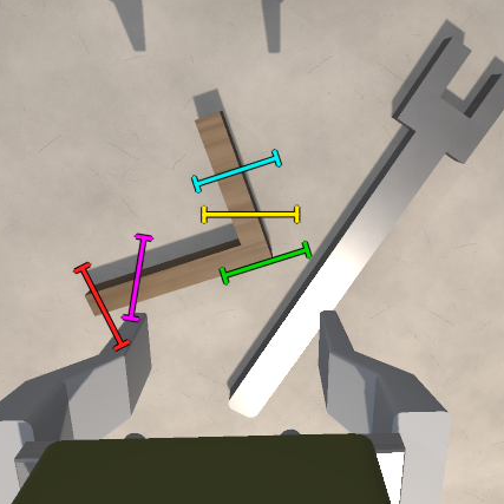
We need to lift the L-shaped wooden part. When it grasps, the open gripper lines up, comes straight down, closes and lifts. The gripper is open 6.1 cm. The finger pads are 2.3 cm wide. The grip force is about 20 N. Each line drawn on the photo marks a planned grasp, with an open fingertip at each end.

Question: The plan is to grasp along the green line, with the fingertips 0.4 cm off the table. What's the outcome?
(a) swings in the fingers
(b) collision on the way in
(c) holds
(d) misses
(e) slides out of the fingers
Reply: b
